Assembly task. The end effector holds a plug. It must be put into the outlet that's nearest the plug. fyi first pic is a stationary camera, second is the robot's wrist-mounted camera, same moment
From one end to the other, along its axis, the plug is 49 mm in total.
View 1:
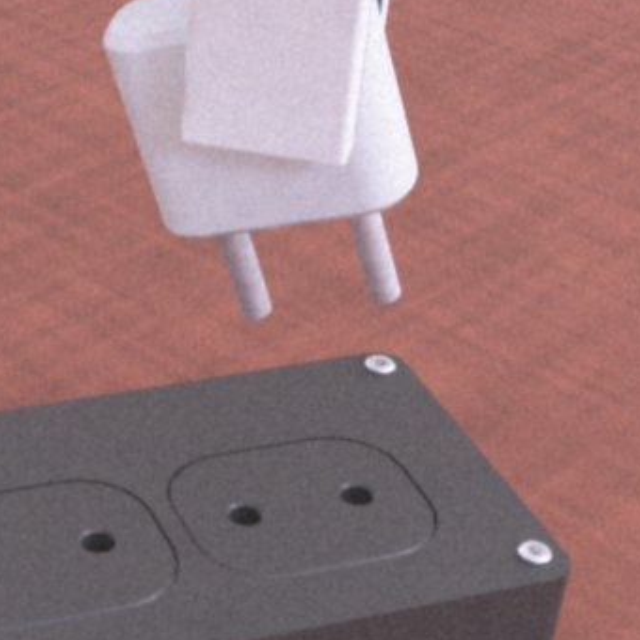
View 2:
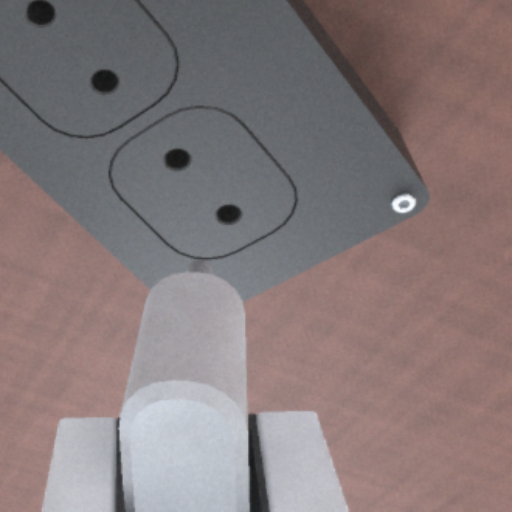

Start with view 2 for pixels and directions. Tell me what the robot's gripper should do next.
Tilt the plug's back end 5° right and 20° away from the camera, pivoting on its tip. Roll it 34° counterclockwise, as seen from its back end. Move the plug 3.1 mm right and 1.0 mm away from the camera. Then push it straight in.
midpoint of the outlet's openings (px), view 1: x=301, y=504
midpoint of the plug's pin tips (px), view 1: x=321, y=305
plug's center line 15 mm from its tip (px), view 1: x=295, y=218
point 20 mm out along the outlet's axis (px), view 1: x=316, y=397
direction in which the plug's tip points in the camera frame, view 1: [0.31, 0.75, 0.58]
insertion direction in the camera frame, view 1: [-0.04, 0.80, 0.60]
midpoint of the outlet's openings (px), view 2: x=203, y=188
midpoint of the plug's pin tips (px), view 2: x=201, y=319
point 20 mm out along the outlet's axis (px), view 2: x=211, y=252
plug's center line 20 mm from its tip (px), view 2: x=196, y=383
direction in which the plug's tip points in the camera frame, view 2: [0.17, -0.27, 0.95]
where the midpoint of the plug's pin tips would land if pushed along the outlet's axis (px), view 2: x=188, y=185
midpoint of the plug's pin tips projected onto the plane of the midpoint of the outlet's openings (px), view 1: x=293, y=514
